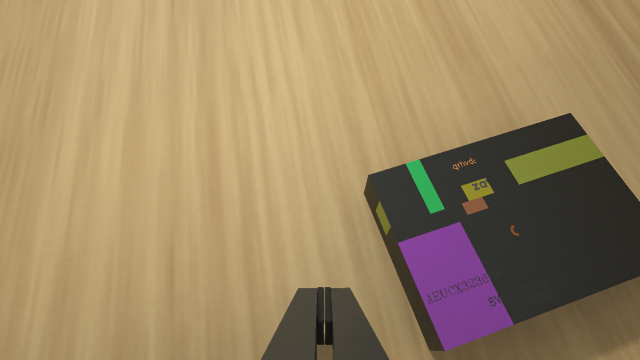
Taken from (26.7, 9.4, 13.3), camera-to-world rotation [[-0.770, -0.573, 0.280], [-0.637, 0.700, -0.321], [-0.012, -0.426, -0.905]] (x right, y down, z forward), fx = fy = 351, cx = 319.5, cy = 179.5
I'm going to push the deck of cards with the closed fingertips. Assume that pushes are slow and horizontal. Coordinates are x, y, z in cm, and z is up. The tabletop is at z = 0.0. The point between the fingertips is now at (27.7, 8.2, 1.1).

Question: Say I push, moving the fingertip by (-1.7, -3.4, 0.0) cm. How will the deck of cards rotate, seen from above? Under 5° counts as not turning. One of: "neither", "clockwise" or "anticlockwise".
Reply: neither

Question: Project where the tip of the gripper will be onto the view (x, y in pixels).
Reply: (423, 252)
